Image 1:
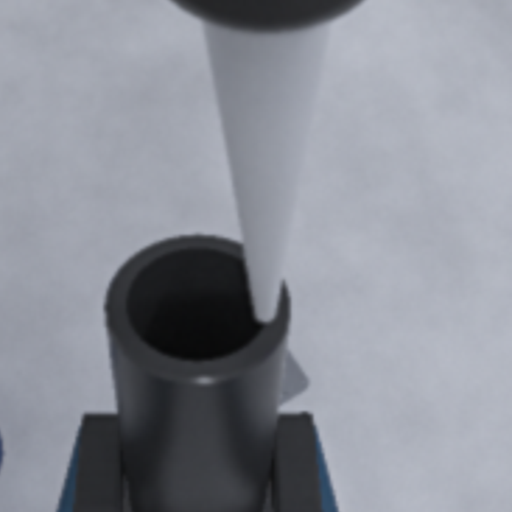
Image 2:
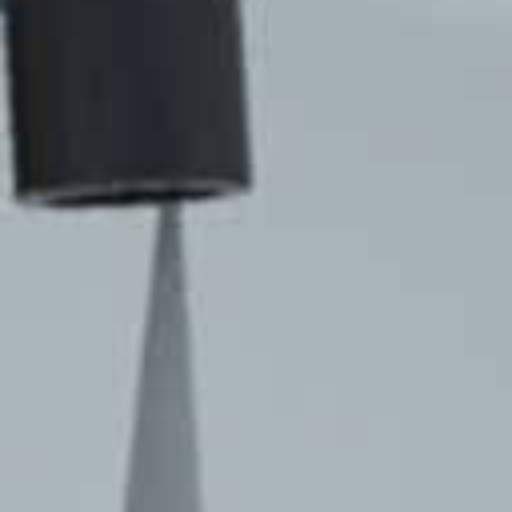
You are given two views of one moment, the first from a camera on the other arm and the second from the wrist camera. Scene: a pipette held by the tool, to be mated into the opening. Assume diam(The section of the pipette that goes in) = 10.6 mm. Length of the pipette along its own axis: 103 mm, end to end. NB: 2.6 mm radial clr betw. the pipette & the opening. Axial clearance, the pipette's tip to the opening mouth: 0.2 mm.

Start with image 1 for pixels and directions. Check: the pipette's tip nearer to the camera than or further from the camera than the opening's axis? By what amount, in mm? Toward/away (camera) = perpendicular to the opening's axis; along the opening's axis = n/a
Nearer, 1.3 mm
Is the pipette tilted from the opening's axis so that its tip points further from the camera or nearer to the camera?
Further
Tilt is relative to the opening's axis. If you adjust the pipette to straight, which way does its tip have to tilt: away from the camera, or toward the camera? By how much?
Toward the camera, 4 degrees
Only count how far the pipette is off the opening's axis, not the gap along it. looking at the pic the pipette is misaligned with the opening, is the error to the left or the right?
to the right
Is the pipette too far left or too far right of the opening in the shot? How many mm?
Right, 7.4 mm
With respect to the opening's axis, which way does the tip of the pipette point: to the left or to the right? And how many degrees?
Right, 3 deg
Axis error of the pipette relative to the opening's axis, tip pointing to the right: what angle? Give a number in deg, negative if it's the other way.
3
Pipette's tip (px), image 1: [265, 313]
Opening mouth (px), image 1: [197, 302]
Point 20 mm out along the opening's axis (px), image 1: [197, 171]
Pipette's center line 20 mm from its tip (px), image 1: [266, 193]
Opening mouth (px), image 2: [134, 198]
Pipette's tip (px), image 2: [170, 206]
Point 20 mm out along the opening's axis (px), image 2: [148, 428]
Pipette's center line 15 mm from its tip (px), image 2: [166, 369]
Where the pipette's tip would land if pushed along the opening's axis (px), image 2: [169, 203]
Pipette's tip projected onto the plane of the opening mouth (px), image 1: [265, 314]
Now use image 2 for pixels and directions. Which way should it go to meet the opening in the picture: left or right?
Left
